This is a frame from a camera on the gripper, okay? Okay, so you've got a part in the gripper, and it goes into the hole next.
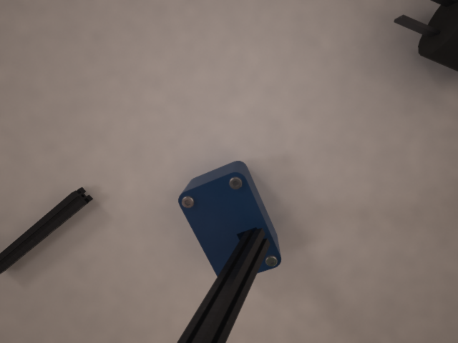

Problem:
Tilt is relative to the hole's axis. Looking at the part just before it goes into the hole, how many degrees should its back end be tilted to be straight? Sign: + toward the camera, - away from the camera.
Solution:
+9°

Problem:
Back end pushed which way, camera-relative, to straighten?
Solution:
Toward the camera.

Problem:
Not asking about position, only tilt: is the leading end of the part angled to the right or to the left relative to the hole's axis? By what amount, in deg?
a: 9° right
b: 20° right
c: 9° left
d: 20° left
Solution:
b

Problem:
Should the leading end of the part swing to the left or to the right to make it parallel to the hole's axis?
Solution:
left

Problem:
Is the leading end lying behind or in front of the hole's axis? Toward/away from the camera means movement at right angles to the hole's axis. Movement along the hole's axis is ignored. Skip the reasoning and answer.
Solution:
in front

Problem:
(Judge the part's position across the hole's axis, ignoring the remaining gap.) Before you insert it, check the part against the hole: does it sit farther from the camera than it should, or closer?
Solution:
Closer

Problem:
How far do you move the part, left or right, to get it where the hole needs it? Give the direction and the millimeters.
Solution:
3.9 mm left

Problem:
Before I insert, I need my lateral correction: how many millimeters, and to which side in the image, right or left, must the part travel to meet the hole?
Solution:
3.9 mm, left
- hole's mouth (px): [250, 239]
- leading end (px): [257, 237]
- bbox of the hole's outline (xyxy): [236, 227, 264, 251]
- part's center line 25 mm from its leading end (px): [239, 272]
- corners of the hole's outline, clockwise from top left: [236, 234], [256, 227], [264, 244], [244, 251]
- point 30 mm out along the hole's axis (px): [249, 277]
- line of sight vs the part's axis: 43°
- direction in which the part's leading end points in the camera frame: [0.41, -0.40, 0.82]
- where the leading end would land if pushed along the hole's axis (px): [257, 235]
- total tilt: 22°
